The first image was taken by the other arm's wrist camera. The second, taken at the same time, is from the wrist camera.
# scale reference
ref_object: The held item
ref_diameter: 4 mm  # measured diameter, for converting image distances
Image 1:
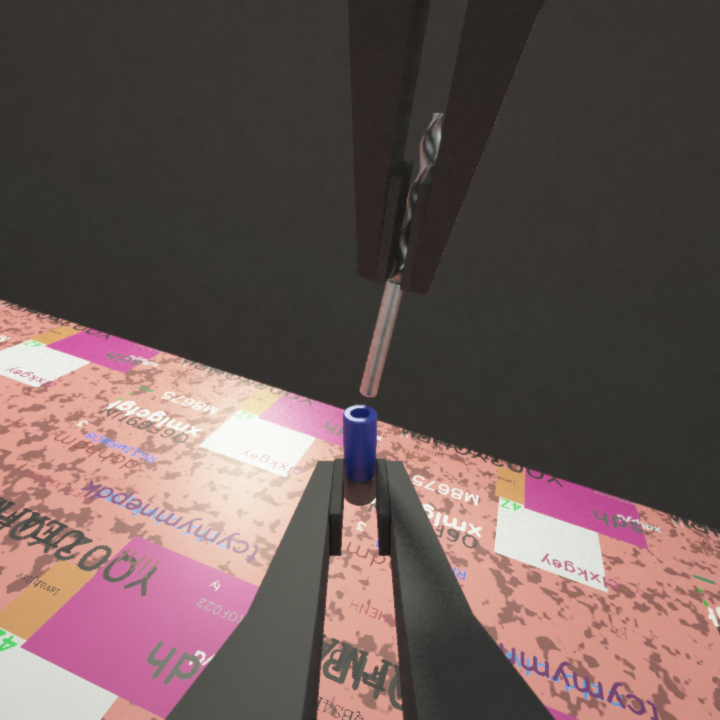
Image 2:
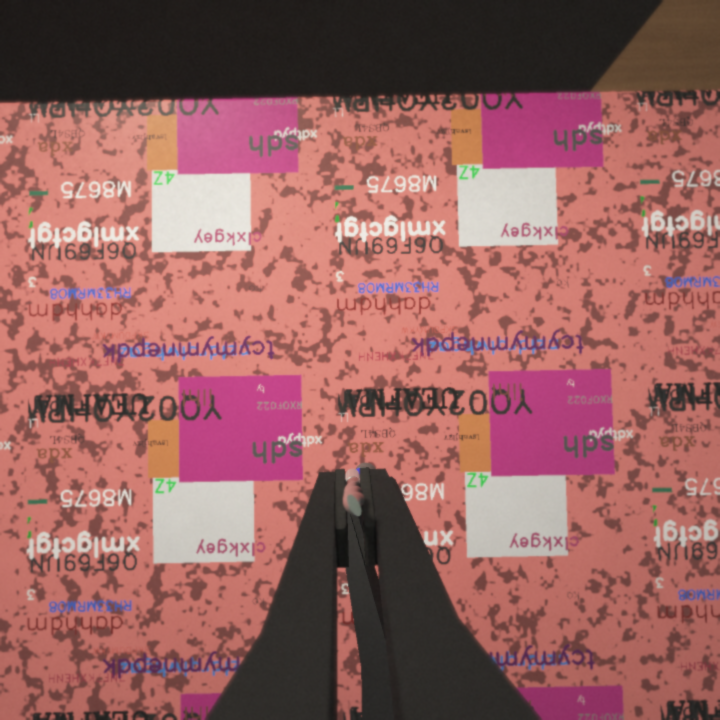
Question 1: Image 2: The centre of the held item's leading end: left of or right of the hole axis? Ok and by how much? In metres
0.000 m
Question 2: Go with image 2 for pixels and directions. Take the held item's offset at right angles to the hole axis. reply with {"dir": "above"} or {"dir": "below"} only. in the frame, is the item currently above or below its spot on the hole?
{"dir": "above"}
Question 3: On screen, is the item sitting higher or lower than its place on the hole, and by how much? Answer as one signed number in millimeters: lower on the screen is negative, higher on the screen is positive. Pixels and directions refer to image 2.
+6 mm
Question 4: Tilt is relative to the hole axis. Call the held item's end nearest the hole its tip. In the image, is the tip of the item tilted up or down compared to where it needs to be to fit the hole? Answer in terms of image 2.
down
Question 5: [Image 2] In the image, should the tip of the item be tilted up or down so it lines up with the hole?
up
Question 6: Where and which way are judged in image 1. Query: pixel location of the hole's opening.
(359, 413)
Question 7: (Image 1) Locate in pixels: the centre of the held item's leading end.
(367, 393)
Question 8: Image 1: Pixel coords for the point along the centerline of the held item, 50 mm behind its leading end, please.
(424, 168)
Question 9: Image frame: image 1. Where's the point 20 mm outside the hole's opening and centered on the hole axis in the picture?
(359, 329)
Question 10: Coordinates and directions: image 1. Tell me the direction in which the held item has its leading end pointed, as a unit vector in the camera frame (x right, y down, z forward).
[-0.22, 0.92, 0.33]
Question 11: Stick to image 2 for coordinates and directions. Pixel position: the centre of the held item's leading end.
(352, 475)
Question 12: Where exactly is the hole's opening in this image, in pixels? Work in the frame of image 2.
(353, 493)
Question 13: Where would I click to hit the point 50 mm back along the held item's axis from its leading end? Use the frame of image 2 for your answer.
(353, 497)
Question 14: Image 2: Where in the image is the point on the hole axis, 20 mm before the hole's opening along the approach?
(340, 515)
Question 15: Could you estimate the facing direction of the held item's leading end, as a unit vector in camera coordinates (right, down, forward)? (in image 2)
[-0.02, 0.14, 0.99]
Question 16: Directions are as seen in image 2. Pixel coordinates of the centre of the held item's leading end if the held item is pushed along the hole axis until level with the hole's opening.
(353, 473)
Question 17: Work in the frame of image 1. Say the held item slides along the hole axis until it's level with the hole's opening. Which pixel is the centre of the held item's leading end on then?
(367, 400)
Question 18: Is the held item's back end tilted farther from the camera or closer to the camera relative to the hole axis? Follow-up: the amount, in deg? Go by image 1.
Farther, 6 degrees
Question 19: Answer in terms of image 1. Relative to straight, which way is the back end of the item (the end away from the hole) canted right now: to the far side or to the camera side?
Far side
